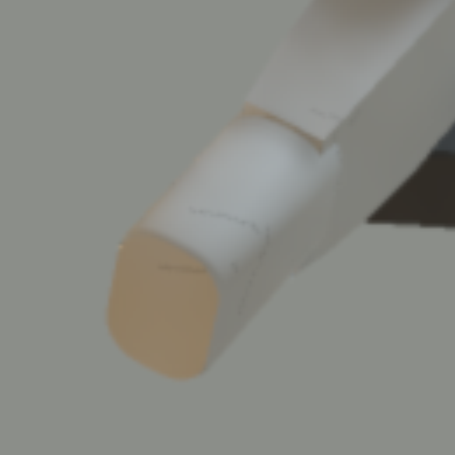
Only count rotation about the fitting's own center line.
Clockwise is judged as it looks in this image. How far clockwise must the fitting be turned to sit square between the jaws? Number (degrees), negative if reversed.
-16
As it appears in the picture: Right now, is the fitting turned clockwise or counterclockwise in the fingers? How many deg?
clockwise, 16 degrees
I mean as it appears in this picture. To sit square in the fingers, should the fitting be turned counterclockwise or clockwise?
counterclockwise
